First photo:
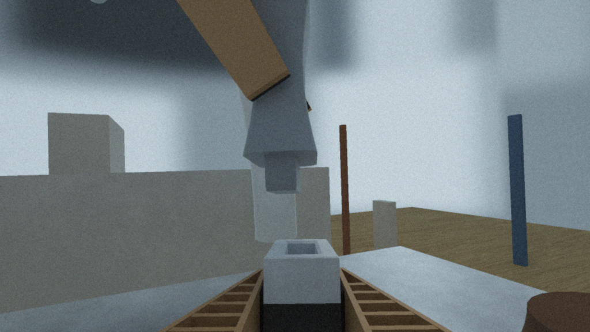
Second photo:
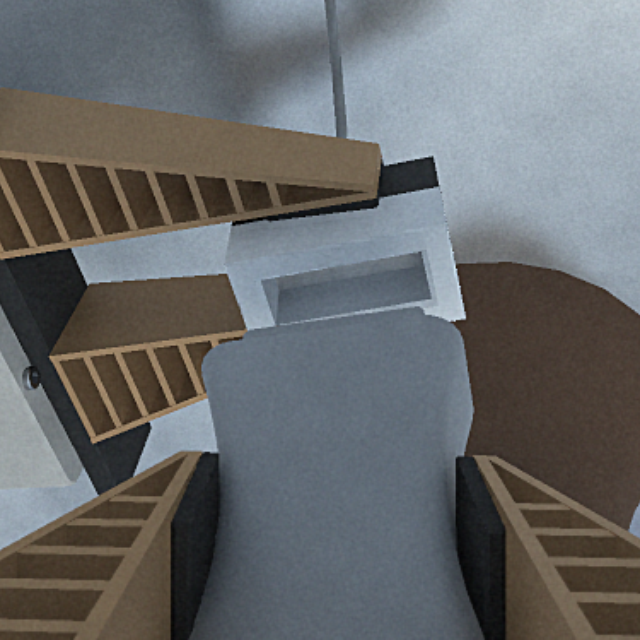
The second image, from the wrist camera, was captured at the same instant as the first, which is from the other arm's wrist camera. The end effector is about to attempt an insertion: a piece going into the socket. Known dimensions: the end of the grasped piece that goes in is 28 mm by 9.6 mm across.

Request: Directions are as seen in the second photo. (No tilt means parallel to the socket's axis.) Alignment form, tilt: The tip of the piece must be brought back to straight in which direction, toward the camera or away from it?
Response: The tip must be brought back 2° toward the camera.
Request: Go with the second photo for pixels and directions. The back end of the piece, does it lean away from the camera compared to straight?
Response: No
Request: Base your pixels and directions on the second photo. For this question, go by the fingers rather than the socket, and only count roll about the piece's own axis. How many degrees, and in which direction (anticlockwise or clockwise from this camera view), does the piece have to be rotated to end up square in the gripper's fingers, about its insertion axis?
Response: 10°, clockwise
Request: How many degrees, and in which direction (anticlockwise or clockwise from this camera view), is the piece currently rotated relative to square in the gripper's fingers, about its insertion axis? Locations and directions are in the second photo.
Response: 10°, anticlockwise
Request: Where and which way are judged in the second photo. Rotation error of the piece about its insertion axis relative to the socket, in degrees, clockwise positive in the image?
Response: +3
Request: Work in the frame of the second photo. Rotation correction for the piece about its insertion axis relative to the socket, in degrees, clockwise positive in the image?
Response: -3
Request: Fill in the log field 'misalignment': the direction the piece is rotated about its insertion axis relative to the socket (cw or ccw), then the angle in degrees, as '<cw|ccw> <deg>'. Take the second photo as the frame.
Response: cw 3
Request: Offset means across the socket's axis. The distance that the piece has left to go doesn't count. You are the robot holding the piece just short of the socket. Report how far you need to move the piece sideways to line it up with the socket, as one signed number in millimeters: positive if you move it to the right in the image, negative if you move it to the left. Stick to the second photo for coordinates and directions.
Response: +1.4 mm
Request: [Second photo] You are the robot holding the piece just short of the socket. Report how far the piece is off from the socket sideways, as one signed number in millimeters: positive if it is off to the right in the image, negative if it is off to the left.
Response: -1.4 mm
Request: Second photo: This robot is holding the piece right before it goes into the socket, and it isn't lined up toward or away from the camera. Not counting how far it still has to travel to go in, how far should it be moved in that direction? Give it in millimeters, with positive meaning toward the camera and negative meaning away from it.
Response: -5.1 mm
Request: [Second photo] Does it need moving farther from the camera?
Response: Yes.
